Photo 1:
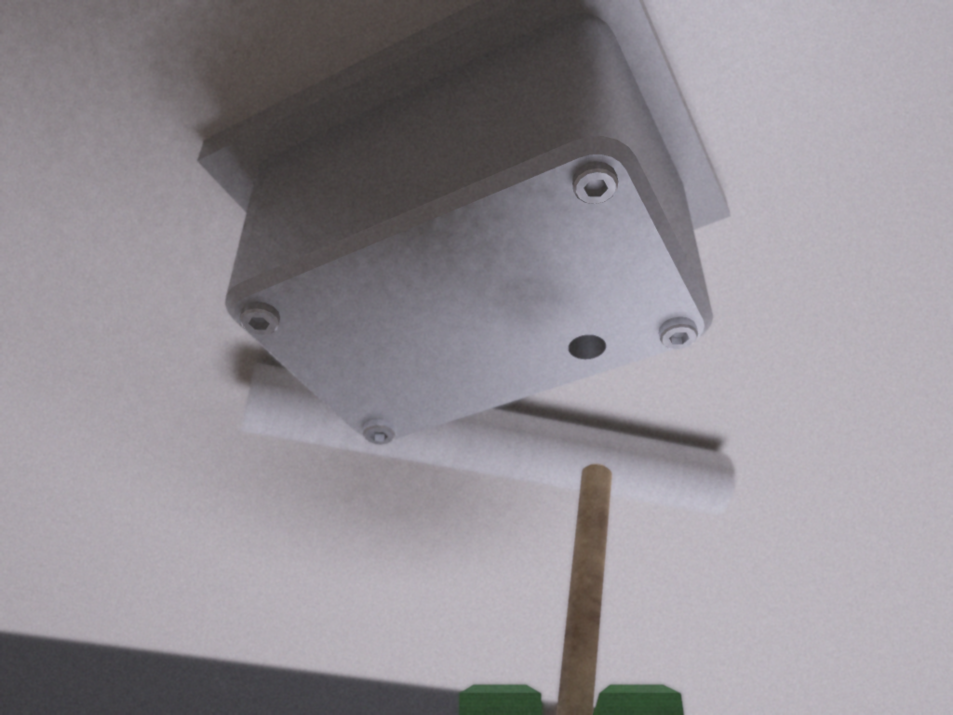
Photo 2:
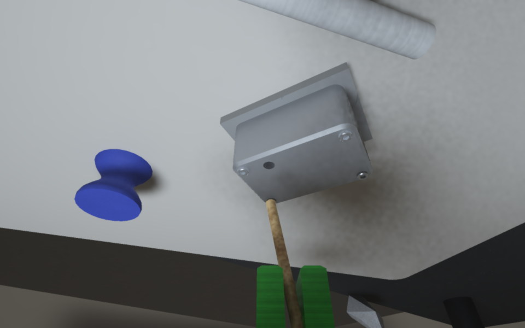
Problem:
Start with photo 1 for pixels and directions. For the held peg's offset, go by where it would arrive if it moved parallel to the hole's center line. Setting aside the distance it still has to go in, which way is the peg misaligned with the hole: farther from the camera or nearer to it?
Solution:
Farther
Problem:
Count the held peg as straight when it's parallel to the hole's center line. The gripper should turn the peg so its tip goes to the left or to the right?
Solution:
So the tip goes to the left.
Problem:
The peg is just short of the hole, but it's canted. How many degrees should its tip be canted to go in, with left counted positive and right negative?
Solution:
+9°
